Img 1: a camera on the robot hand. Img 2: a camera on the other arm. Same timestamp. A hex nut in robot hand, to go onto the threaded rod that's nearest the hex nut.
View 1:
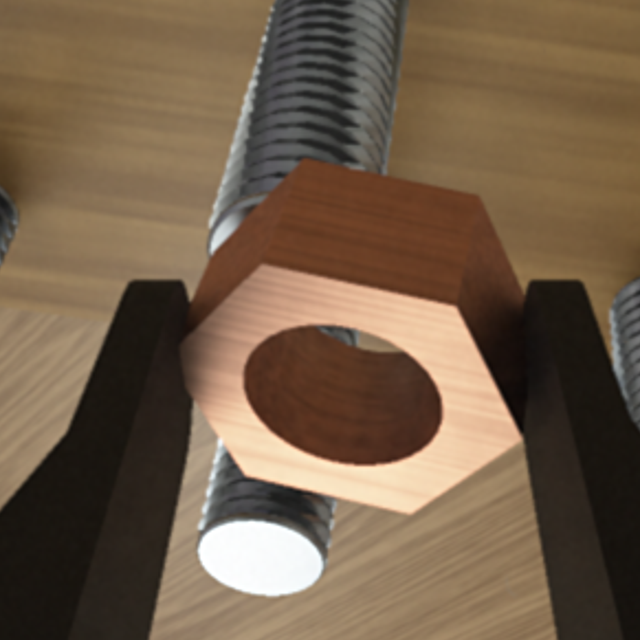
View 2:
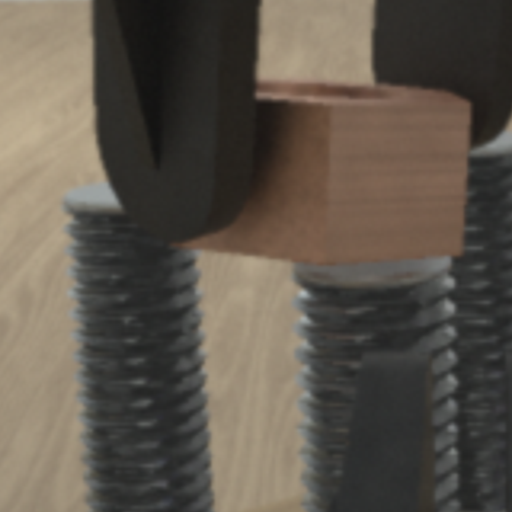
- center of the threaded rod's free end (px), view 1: (288, 261)
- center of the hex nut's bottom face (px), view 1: (374, 285)
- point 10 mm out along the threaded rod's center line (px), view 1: (275, 323)
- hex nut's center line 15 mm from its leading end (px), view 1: (346, 384)
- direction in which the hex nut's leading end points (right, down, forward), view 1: [0.19, -0.62, 0.76]
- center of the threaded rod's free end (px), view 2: (371, 258)
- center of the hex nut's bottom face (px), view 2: (311, 237)
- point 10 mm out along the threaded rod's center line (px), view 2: (368, 176)
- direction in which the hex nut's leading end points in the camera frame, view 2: [-0.06, 0.98, 0.16]
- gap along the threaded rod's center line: 4 mm
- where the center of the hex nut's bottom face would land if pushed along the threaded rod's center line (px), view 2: (313, 275)
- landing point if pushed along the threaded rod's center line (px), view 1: (377, 258)
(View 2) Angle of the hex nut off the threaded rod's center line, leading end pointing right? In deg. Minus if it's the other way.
-5.0
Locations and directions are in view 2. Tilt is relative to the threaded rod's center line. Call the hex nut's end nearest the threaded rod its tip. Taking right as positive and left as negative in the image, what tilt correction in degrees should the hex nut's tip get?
5.0°
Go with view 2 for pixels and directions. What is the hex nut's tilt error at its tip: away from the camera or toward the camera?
The tip is off by 3.3° toward the camera.
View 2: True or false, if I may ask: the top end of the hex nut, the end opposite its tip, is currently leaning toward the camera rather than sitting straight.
False
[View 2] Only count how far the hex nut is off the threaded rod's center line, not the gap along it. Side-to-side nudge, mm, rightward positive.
7 mm
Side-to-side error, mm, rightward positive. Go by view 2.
-7 mm
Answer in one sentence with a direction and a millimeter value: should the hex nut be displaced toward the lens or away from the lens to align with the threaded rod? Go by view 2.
It should be displaced 8 mm away from the lens.
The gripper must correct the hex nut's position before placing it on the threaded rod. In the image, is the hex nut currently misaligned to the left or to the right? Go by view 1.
To the right
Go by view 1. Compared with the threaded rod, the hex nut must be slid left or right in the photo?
Left
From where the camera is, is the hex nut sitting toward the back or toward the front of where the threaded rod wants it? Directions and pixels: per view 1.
front
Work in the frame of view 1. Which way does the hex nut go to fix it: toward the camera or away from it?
Away from the camera, 3 mm.
